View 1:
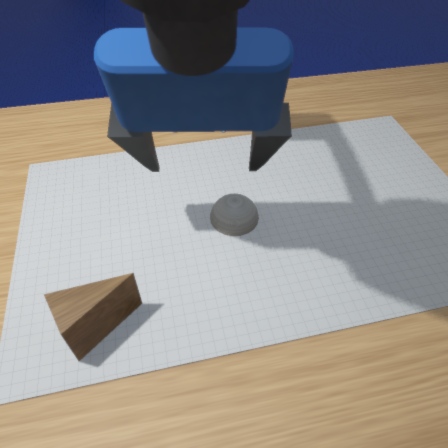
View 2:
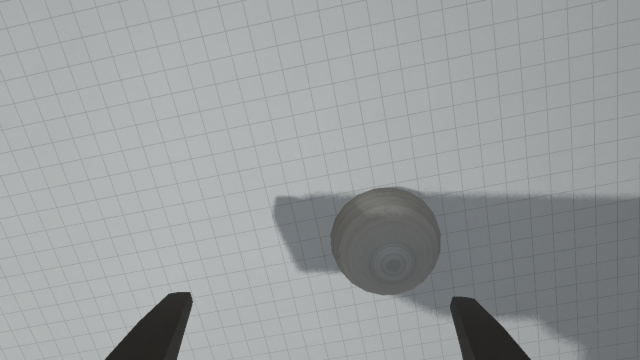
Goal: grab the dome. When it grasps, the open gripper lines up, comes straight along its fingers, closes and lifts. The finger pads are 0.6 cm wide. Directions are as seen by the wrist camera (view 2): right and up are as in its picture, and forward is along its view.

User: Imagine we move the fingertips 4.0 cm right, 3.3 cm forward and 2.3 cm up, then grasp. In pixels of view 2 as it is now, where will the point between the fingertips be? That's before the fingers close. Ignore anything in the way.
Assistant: (422, 214)

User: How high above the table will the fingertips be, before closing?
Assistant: 1.9 cm

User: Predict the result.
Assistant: The fingers miss it, and close on air.

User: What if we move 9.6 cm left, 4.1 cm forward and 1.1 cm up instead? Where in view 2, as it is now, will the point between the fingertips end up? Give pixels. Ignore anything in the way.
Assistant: (86, 242)
